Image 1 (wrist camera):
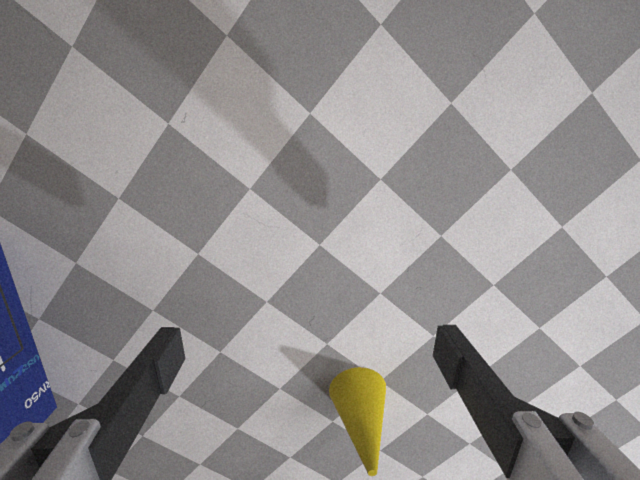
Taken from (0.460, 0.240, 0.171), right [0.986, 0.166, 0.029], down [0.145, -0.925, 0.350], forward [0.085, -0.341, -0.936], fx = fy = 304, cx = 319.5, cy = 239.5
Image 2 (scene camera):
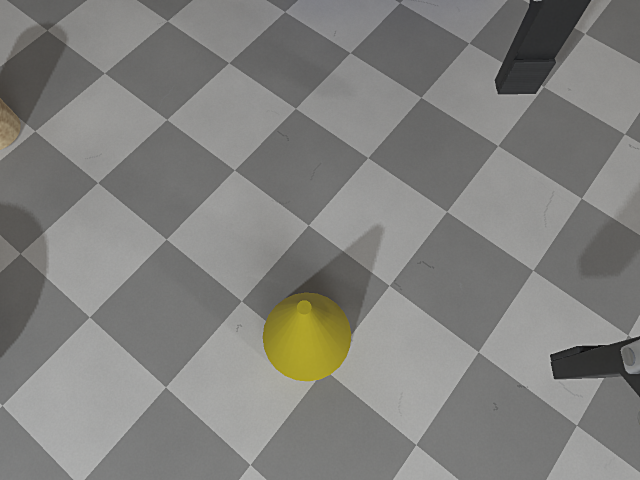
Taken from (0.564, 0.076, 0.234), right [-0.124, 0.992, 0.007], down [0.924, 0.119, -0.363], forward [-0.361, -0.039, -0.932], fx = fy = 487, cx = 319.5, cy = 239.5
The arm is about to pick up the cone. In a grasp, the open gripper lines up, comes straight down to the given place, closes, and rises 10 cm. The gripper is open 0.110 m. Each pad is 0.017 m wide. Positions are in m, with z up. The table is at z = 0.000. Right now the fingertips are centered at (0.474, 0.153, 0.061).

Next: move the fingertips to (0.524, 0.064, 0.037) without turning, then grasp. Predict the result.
It's held firmly, and lifts cleanly.
